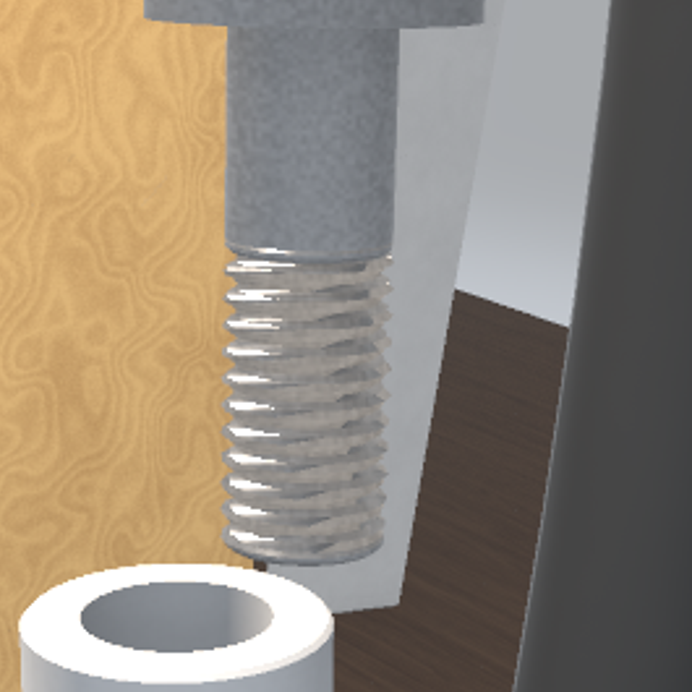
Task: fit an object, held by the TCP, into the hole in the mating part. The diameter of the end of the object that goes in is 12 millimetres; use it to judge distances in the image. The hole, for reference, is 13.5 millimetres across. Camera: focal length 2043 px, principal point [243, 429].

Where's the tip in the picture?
[302, 542]
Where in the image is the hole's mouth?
[176, 615]
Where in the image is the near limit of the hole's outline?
[173, 652]
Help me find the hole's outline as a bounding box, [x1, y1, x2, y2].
[79, 581, 273, 652]
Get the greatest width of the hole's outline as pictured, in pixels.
194 px
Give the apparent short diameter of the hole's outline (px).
71 px
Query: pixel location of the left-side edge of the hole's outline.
[79, 615]
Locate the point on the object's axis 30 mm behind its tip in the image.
[311, 120]
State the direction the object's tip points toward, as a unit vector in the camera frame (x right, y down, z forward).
[-0.01, 0.97, 0.25]
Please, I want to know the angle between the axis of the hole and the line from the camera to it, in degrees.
69 deg
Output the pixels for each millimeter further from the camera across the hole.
5.3
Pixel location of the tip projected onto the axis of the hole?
[176, 568]
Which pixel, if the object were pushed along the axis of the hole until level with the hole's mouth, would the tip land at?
[302, 587]
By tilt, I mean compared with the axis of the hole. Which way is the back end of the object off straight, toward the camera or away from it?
Away from the camera, by 2°.
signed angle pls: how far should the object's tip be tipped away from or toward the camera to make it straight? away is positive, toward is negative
+2°
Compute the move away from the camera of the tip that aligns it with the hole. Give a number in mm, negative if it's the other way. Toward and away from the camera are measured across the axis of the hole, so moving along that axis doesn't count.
-5.4
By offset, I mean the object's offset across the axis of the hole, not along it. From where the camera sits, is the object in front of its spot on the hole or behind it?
behind
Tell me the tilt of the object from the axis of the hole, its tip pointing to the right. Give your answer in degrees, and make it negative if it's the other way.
-1
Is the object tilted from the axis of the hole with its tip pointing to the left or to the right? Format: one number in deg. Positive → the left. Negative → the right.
1
